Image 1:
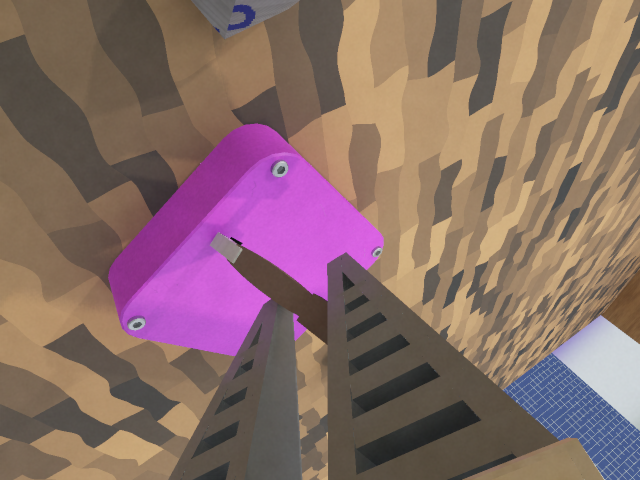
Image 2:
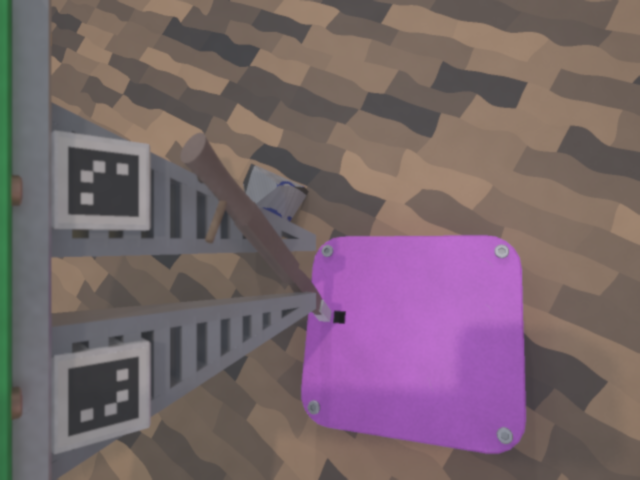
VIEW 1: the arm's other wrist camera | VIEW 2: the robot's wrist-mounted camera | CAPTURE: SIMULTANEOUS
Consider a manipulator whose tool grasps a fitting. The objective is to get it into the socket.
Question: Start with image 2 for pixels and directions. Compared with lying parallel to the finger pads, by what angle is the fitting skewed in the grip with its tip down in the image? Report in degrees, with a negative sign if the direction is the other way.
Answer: 31
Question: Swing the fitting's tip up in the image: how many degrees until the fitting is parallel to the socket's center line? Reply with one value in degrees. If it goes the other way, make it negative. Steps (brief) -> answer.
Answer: Tip at [325, 316]
50 mm back along its center line: [266, 241]
If it were straight, that would be at [252, 295]
The difference has a component of 56.7 px up in the image
At about 4.2 px/mm, that's 56.7 / 4.2 = 13.5 mm
Its tail end leans asin(13.5 / 50) = 16° that way, so its tip points down in the image
Answer: 16
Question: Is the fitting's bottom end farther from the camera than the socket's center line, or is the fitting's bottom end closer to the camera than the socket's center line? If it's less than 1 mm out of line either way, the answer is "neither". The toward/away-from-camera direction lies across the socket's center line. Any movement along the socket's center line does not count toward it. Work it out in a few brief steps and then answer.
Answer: Image 2: tip at [325, 316], socket at [339, 317]
Image 1: tip at [219, 241], socket at [231, 246]
Let g be the gap along the axis, d the offset away from image 2's camera, and s the offset downward in image 2
s ≈ 1.0 mm
In image 2 it looks 4.5 mm out along the axis: 0.32 g + 0.95 d - 0.01 s = 4.5
In image 1 it looks -2.5 mm out along the axis: 0.71 g - 0.69 d + 0.14 s = -2.5
Solving: g = 0.7 mm, d = 4.5 mm
Answer: Farther
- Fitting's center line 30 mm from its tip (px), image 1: [300, 302]
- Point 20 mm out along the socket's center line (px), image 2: [318, 310]
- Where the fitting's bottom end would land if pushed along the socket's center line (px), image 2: [326, 316]
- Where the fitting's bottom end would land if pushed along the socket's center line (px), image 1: [218, 239]
